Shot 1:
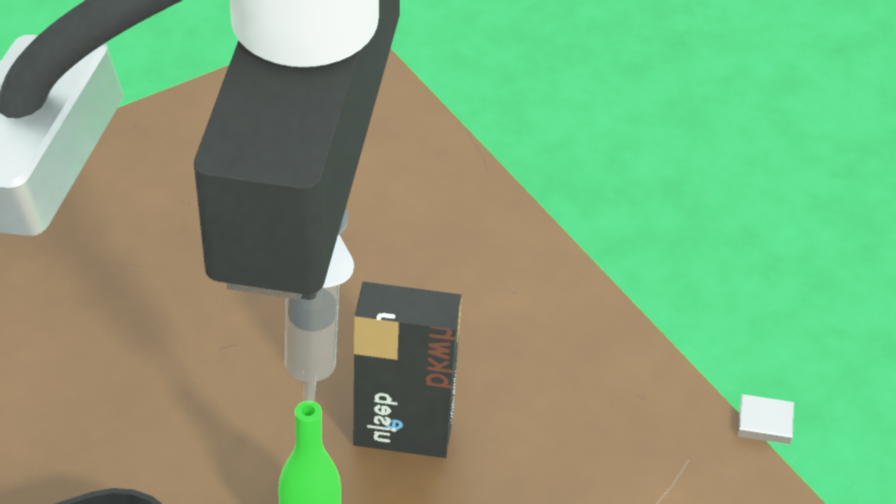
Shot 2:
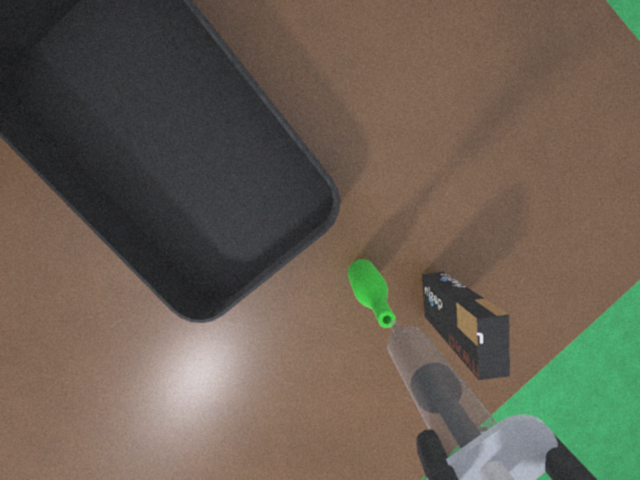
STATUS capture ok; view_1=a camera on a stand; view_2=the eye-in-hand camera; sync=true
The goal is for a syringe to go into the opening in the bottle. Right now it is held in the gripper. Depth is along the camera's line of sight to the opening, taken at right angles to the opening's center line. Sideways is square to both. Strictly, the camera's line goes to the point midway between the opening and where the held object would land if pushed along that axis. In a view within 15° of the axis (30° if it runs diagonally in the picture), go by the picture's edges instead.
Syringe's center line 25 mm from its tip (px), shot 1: [310, 354]
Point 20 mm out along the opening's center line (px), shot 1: [307, 377]
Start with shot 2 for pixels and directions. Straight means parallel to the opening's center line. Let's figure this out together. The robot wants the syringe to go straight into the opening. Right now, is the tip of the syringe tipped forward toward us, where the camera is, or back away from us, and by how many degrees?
Forward toward us, 2 degrees.
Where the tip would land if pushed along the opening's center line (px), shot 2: [390, 319]
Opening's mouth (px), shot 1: [308, 410]
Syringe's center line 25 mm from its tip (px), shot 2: [410, 349]
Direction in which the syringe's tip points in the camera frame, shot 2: [-0.07, -0.19, 0.98]
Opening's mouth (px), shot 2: [387, 319]
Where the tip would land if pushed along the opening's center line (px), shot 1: [309, 406]
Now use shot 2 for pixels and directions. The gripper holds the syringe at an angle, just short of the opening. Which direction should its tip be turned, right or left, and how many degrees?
Right, 2 degrees
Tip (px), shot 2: [393, 323]
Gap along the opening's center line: 4.8 mm
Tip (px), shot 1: [309, 398]
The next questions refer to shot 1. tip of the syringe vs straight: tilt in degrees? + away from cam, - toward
-3°
